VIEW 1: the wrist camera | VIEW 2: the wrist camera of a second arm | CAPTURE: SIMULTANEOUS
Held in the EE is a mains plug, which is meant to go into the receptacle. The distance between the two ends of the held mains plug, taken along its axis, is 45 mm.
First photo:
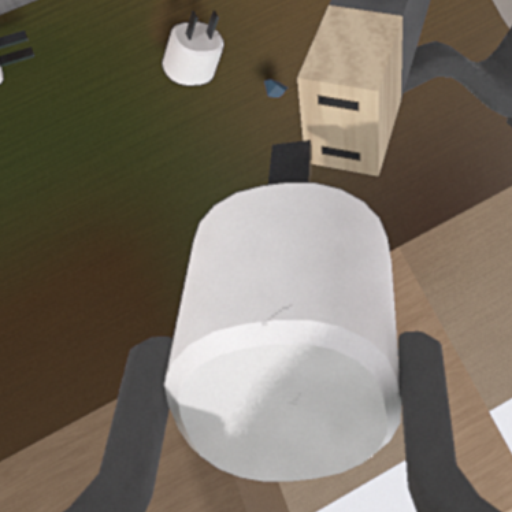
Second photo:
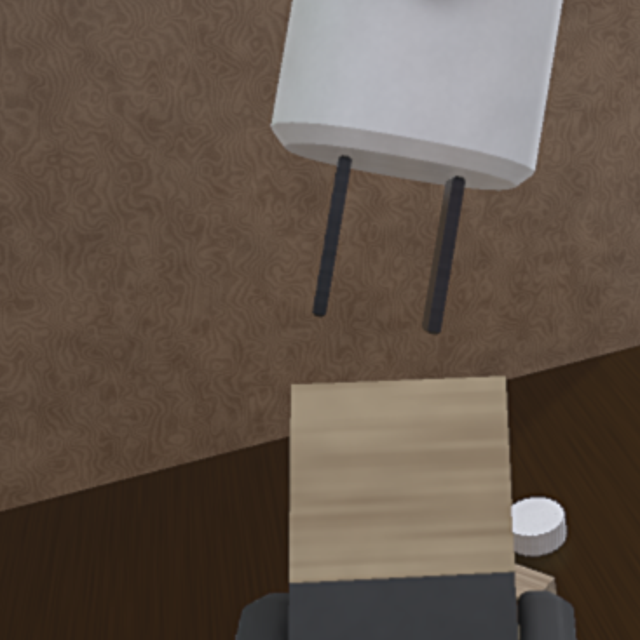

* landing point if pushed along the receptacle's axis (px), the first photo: [314, 136]

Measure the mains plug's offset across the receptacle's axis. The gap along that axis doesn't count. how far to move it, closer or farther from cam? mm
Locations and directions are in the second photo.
closer, 4.8 mm

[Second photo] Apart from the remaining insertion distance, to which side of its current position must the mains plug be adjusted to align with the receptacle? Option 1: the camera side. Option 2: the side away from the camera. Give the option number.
1

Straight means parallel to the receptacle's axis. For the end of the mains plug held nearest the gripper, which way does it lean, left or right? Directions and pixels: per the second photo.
right

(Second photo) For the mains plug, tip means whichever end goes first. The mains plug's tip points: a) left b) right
a

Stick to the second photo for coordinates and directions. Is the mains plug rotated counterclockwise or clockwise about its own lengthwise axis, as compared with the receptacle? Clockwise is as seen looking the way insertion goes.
counterclockwise
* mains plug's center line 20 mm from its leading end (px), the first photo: [294, 263]
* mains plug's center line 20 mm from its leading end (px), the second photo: [404, 150]
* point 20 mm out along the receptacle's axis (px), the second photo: [398, 214]
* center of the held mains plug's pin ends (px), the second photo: [374, 324]
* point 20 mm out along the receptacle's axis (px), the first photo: [305, 224]

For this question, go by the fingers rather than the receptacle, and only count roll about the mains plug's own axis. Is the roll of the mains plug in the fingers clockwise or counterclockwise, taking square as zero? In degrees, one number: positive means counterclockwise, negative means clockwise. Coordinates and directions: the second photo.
8

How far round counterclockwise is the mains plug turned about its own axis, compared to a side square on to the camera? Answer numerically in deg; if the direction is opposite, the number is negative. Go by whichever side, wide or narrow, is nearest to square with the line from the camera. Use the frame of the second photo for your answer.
4
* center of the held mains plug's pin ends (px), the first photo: [299, 174]

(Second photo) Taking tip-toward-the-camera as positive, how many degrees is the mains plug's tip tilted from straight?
-16 degrees

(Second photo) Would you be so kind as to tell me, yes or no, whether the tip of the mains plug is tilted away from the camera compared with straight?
Yes
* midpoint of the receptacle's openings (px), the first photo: [339, 129]
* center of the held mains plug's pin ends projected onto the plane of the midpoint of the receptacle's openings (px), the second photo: [375, 400]
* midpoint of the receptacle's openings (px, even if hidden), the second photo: [401, 391]

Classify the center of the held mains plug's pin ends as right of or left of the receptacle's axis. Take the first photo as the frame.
left

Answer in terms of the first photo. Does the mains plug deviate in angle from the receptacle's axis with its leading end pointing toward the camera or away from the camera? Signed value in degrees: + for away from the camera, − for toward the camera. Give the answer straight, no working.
15

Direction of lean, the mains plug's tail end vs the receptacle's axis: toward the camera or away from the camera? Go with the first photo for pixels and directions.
toward

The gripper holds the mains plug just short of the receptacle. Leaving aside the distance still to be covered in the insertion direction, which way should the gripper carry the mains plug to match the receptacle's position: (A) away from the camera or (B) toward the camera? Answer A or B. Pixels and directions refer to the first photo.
B

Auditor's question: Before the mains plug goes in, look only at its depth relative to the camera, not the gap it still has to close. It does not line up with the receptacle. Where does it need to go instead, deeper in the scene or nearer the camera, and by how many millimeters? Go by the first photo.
Nearer the camera, 4.2 mm
